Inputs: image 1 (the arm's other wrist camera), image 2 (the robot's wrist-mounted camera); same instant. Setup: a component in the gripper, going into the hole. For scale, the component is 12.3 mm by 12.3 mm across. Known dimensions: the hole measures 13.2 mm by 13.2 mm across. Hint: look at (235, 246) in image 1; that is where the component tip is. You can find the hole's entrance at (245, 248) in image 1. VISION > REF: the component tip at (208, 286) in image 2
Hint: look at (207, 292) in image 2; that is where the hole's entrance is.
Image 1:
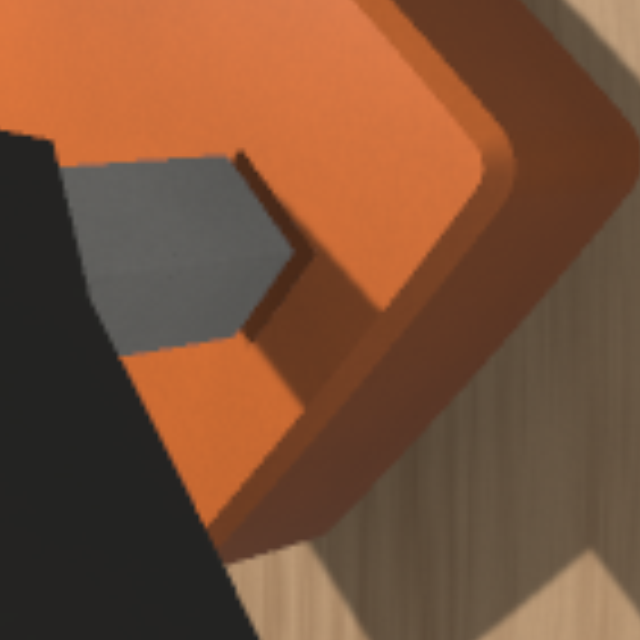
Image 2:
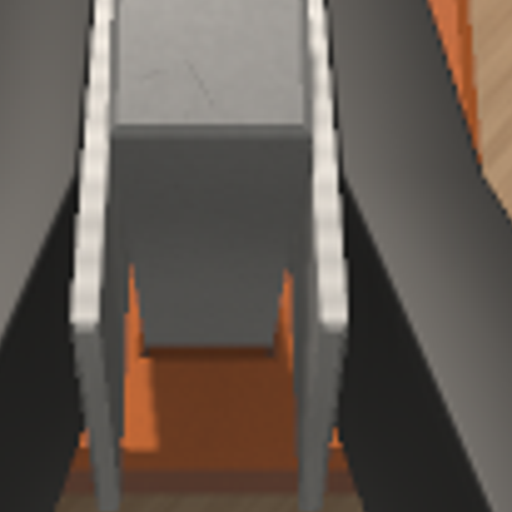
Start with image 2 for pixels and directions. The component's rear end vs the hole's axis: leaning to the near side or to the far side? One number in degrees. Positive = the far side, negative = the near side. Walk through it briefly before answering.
If it were straight, the component would be seen about 15° from end-on
It's seen about 15° from end-on
Its rear end leans 15 - 15 = 0°
Final answer: 0
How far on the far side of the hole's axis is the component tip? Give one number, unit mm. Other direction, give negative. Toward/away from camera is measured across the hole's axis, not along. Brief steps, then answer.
Image 2: leading end at (208, 286), hole at (207, 292)
Image 1: leading end at (235, 246), hole at (245, 248)
Let g be the gap along the axis, d the offset away from image 2's camera, and s the offset to the right in image 2
s ≈ 0.1 mm
In image 2 it looks 0.6 mm out along the axis: 0.26 g + 0.97 d = 0.6
In image 1 it looks 0.9 mm out along the axis: 0.76 g + 0.4 d - 0.52 s = 0.9
Solving: g = 1.1 mm, d = 0.3 mm
Final answer: 0.3
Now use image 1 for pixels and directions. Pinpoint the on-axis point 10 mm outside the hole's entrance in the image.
(162, 258)
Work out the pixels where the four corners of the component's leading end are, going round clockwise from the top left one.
(231, 163), (292, 250), (238, 327), (184, 242)
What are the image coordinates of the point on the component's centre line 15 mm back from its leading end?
(107, 261)
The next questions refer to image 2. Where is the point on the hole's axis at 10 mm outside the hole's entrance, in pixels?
(207, 263)
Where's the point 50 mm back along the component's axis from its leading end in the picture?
(209, 81)
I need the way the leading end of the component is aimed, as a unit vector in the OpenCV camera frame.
[0.00, 0.34, 0.94]
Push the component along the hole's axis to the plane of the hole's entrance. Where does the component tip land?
(208, 288)
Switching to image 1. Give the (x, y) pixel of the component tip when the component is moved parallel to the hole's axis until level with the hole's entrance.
(244, 245)
